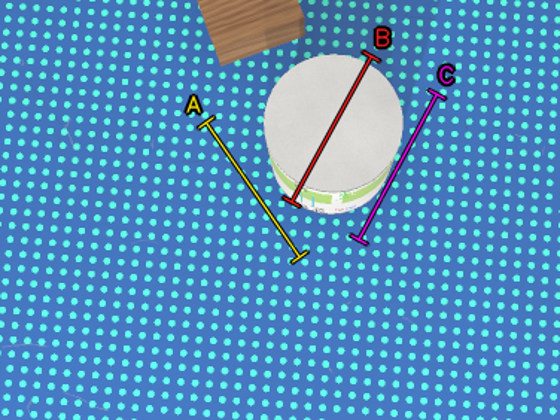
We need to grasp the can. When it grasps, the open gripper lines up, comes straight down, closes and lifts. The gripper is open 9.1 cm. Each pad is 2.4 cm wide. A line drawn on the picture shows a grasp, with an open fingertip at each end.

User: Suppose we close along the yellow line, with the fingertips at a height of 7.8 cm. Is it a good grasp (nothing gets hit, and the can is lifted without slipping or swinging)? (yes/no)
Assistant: no
